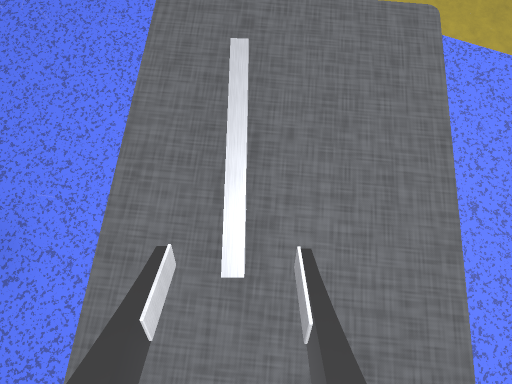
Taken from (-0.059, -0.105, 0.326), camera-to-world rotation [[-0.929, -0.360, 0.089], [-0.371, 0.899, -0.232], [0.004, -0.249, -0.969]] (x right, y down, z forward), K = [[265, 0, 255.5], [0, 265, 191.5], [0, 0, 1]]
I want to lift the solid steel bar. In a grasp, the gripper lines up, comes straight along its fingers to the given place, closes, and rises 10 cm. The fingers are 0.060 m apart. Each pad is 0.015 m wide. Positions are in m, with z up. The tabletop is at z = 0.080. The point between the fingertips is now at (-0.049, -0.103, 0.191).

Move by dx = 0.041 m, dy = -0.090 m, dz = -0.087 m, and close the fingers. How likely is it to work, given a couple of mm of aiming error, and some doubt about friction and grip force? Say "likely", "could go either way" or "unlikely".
could go either way

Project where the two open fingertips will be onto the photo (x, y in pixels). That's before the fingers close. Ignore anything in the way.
(205, 144) and (272, 145)

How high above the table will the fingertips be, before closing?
0.025 m
